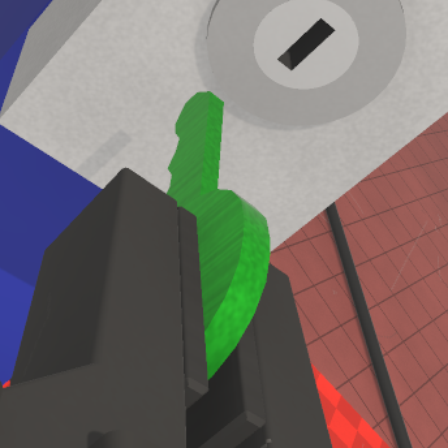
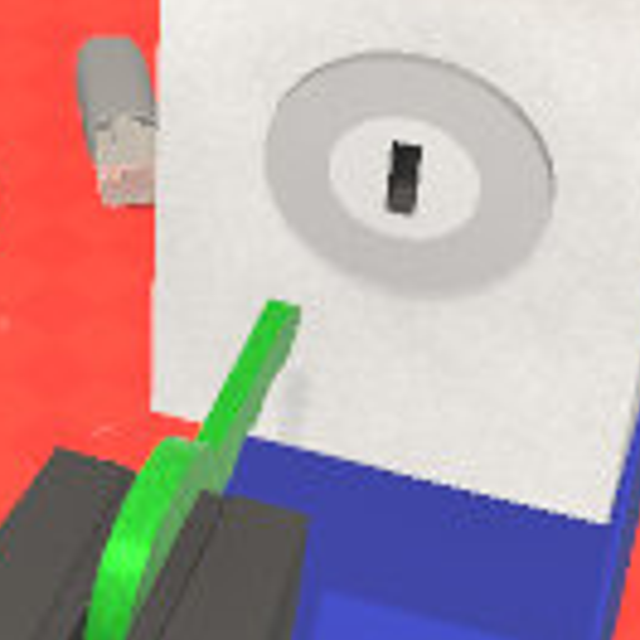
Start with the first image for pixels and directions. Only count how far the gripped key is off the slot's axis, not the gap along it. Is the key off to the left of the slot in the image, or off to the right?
It's off to the left.
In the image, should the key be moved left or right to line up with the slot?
Right
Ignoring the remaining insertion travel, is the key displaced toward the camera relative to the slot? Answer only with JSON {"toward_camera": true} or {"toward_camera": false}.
{"toward_camera": false}
